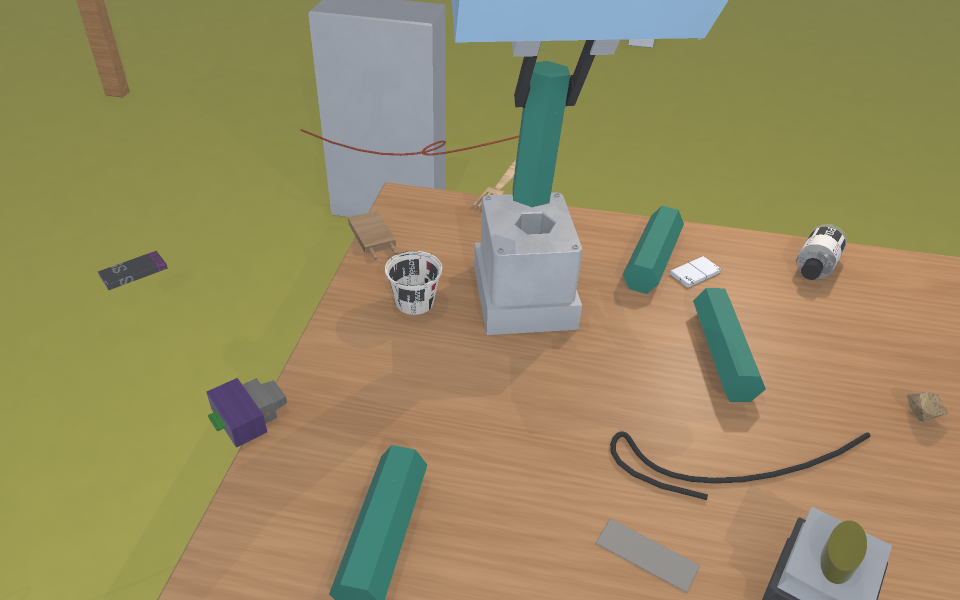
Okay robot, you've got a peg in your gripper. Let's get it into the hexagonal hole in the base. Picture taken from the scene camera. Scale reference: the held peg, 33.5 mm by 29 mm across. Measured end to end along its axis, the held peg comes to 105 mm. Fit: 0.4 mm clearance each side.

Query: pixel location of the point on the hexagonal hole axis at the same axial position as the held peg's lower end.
(537, 192)
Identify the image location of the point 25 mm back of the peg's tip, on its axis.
(534, 168)
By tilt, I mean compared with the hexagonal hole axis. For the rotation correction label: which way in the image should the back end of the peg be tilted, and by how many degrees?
Left, 3.0°
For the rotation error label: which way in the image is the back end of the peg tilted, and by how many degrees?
Right, 3.0°
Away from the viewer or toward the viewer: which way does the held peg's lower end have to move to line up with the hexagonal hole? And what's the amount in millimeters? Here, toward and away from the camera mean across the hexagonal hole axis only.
7.4 mm away
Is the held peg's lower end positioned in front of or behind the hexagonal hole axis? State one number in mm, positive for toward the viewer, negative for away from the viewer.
+7.4
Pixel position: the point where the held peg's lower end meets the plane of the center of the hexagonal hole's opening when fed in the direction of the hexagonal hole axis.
(528, 227)
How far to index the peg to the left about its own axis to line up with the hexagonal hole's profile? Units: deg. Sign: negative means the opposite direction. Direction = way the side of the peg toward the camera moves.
+23.9
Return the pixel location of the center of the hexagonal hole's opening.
(535, 222)
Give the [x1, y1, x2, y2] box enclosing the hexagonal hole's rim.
[515, 212, 554, 233]
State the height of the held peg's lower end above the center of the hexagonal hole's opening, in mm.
29.8
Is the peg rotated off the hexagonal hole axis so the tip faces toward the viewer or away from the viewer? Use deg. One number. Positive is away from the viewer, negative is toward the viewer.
-3.7
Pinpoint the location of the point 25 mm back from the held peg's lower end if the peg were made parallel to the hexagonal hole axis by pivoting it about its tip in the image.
(532, 169)
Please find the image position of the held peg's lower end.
(530, 196)
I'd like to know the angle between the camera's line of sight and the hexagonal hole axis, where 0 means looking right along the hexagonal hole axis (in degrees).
55.5
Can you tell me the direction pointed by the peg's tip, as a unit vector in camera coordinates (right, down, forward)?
[-0.09, 0.80, 0.60]
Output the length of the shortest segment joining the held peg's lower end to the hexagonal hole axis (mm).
9.2
